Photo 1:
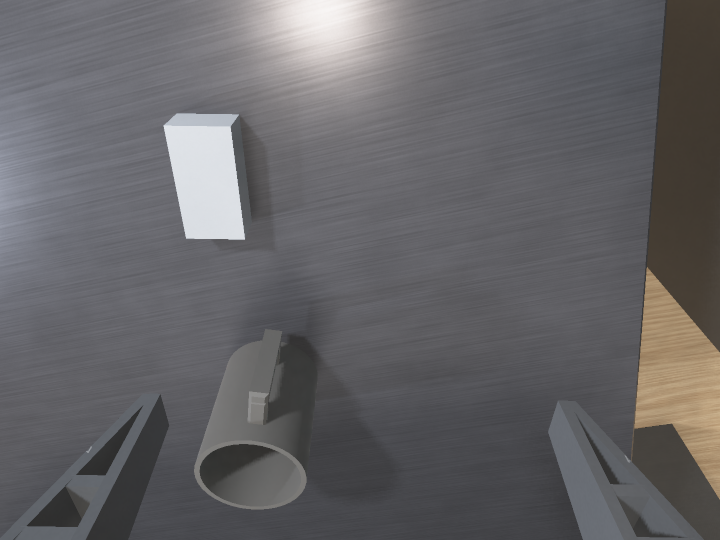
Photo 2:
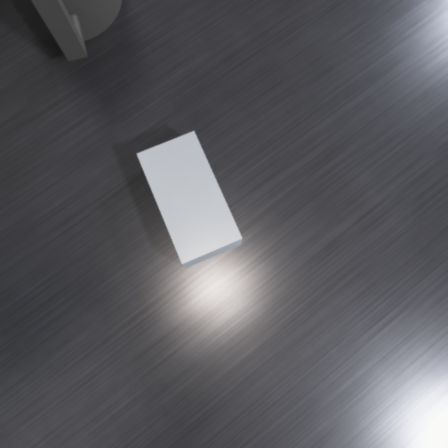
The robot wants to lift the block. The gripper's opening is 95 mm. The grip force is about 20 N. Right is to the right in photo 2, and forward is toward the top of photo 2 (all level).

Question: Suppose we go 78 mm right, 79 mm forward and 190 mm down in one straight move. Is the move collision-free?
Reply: Yes.
